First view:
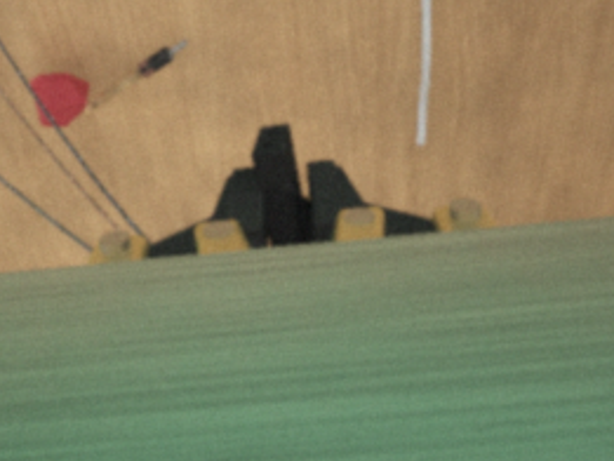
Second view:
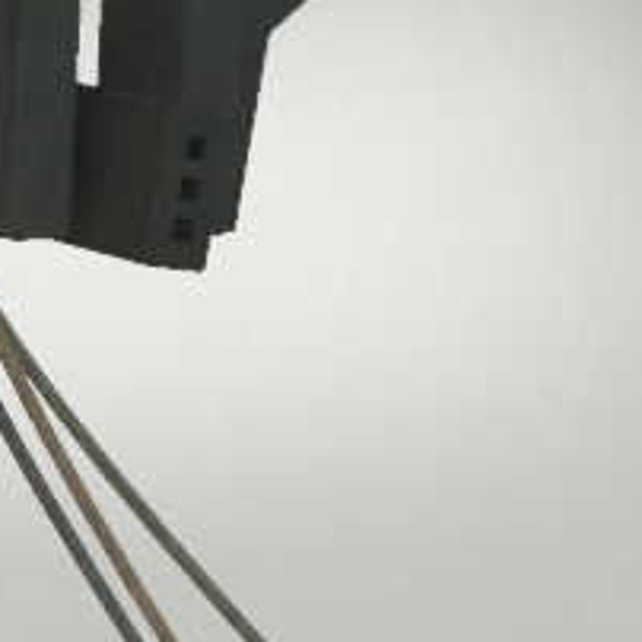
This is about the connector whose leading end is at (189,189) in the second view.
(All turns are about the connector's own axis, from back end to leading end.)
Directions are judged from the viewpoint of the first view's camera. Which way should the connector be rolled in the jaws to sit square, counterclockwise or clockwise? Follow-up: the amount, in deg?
Counterclockwise, 8°

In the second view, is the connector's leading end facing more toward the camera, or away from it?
Toward
